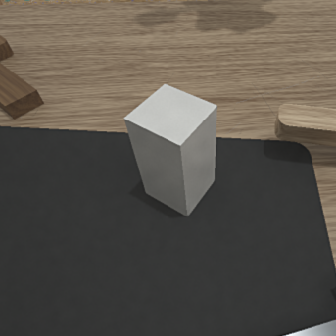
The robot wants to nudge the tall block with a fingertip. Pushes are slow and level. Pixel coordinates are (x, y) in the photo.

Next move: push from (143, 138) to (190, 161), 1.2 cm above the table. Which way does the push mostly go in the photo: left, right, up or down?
right

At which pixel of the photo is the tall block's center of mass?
(177, 155)

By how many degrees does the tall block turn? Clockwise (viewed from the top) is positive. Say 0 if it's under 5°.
52
